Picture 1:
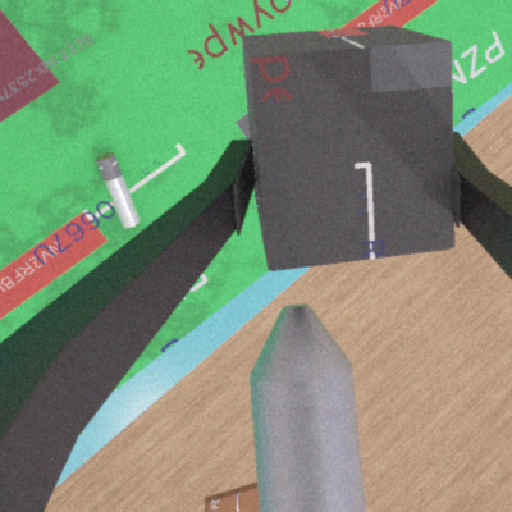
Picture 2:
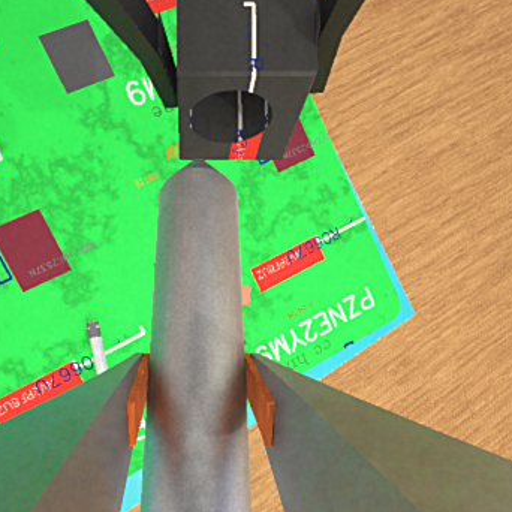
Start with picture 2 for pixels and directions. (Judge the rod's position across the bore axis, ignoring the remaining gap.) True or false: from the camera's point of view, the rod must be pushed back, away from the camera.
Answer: True
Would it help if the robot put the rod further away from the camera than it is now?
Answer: Yes
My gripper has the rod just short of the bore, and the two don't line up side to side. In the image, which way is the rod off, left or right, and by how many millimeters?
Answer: Left, 11 mm
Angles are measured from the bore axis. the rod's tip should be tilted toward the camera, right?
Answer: yes
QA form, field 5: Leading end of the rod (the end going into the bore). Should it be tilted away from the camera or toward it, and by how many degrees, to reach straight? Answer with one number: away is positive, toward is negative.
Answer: -21°
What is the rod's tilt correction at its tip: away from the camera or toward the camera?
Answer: The tip needs 21° toward the camera.
